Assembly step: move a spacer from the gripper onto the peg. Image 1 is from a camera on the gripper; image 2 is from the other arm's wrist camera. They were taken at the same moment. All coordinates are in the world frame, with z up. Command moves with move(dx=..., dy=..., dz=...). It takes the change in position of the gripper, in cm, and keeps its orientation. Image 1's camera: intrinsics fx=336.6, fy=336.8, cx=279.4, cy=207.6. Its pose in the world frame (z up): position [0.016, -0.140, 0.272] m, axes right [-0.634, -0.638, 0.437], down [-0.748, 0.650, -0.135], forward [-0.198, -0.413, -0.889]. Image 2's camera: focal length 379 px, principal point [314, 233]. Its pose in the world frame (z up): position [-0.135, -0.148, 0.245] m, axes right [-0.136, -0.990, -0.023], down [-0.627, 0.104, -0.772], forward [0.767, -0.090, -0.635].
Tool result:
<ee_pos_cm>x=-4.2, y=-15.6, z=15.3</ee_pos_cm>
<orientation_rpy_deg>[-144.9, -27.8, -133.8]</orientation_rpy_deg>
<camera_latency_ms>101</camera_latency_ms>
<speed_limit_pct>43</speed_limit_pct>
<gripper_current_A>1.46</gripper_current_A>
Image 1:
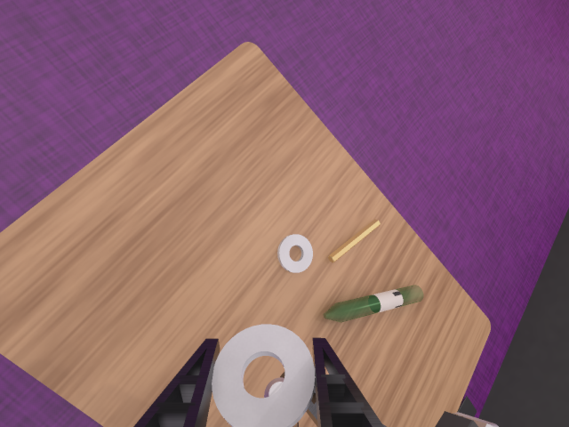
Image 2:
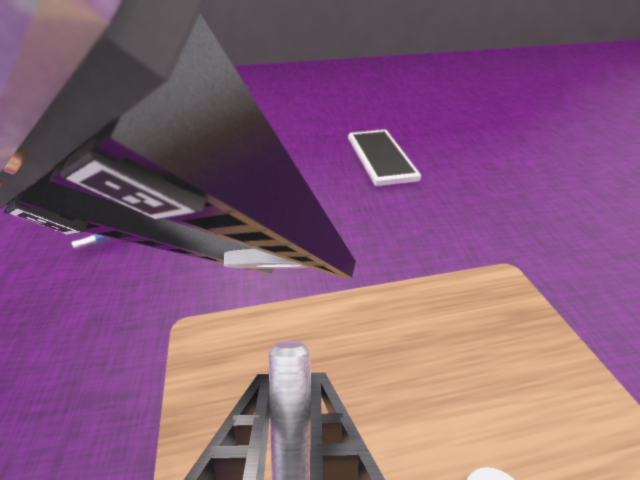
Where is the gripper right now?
x=-4.2, y=-15.6, z=15.3
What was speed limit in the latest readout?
43%
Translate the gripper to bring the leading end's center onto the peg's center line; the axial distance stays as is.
move(dx=-0.3, dy=-0.3, dz=0.2)
